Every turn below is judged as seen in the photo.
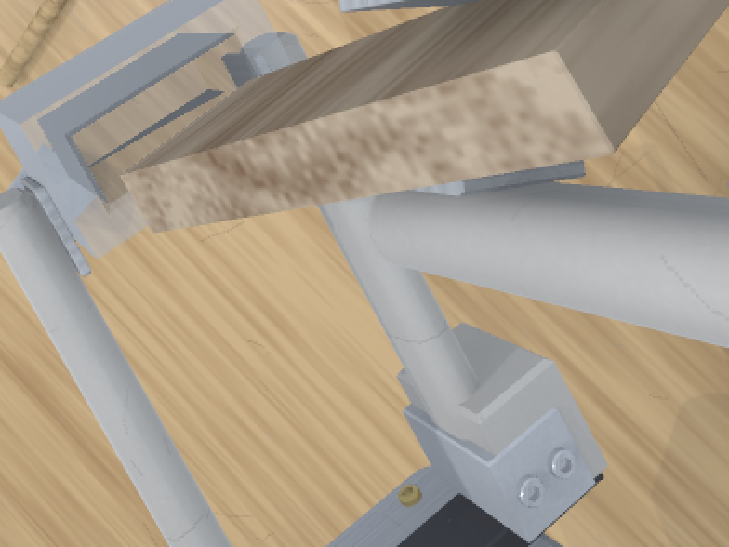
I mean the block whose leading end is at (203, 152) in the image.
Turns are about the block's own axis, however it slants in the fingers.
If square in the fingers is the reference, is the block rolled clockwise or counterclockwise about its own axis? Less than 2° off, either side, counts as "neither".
counterclockwise
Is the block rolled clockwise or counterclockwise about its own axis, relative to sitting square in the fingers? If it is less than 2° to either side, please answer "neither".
counterclockwise
